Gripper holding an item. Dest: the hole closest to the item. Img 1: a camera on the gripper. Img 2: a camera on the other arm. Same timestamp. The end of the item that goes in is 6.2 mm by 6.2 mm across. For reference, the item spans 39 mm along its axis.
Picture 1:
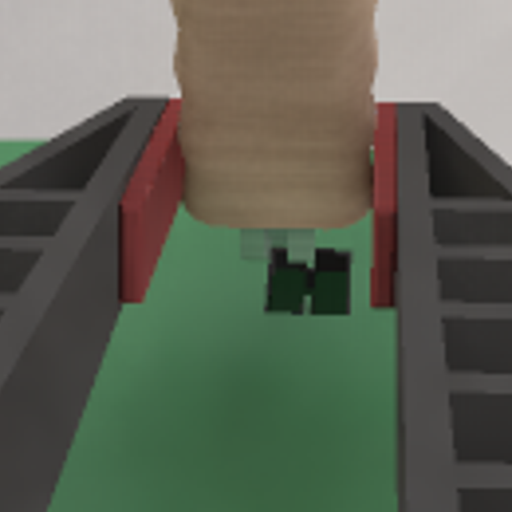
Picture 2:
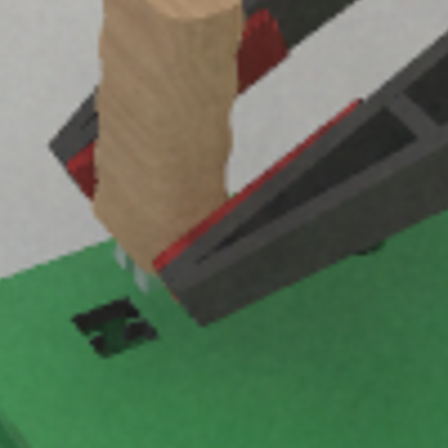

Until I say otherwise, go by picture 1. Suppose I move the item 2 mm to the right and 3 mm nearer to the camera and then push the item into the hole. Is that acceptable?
No. That move goes the wrong way. Shift the item 2 mm to the right and 3 mm further from the camera. Then slide it straight in.
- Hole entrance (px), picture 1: (309, 280)
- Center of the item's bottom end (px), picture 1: (280, 237)
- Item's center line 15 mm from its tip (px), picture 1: (277, 107)
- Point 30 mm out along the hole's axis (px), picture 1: (307, 24)
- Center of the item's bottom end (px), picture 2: (153, 271)
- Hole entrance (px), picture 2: (114, 327)
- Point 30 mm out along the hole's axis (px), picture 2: (125, 116)
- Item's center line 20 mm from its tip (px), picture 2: (163, 127)
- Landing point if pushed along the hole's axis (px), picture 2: (150, 330)
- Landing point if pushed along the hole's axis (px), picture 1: (281, 308)
